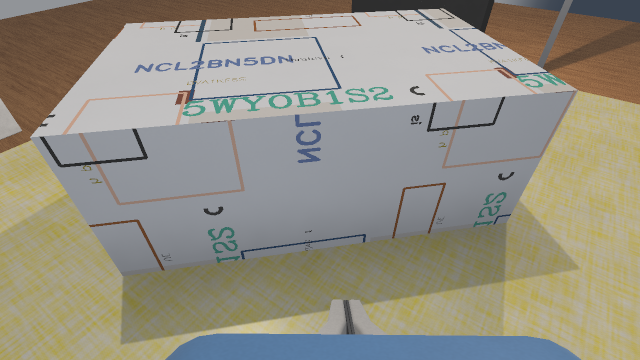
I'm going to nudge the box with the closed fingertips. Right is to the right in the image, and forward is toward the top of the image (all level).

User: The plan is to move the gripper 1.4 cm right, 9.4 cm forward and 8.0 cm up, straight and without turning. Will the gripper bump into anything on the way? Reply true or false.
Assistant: true
